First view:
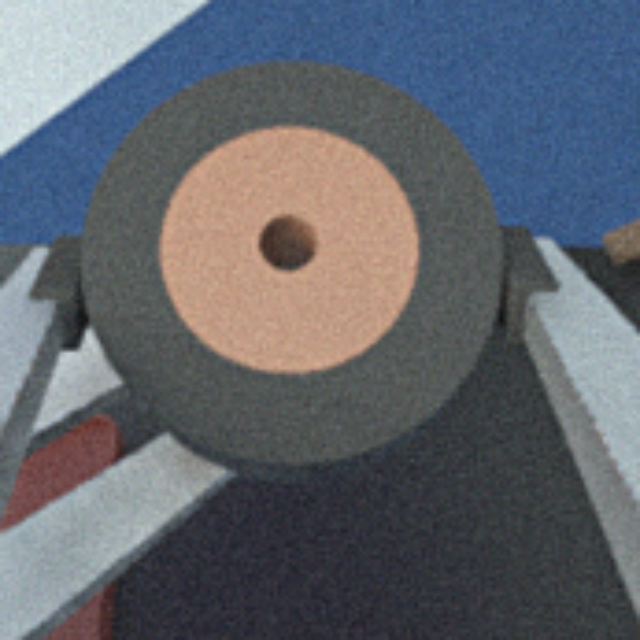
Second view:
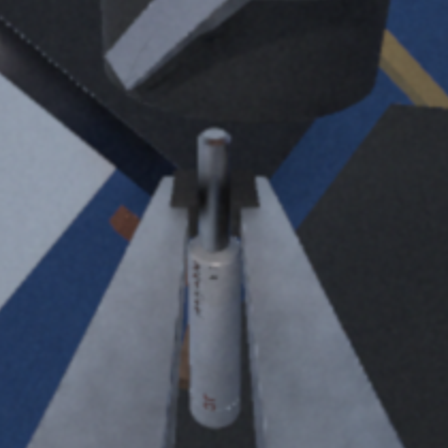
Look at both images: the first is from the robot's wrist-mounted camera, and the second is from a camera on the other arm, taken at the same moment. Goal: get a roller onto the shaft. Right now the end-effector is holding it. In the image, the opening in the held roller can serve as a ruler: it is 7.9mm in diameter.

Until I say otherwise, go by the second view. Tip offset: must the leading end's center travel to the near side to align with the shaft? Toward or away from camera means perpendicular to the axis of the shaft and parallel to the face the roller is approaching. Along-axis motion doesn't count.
no
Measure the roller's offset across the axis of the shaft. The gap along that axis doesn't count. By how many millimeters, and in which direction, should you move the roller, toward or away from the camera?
2.7 mm away from the camera
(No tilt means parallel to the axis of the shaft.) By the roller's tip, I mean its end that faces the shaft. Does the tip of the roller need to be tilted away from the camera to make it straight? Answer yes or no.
no
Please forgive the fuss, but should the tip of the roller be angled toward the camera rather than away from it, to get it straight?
Yes
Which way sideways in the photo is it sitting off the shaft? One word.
right
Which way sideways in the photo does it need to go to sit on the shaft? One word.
left
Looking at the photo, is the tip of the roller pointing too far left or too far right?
It's pointing too far left.
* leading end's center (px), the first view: [291, 289]
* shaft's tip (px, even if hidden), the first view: [289, 291]
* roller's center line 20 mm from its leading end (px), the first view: [288, 246]
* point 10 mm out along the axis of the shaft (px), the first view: [288, 270]
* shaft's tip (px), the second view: [214, 133]
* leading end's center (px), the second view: [238, 65]
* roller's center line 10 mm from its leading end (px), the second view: [241, 19]
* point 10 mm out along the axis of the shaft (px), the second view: [214, 92]
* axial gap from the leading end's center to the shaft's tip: 17.1 mm
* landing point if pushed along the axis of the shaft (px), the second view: [237, 139]
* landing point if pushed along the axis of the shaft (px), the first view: [291, 324]
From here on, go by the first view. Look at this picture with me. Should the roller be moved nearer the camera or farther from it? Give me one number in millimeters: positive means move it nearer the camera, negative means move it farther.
-5.8 mm
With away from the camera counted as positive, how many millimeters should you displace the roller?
5.8 mm
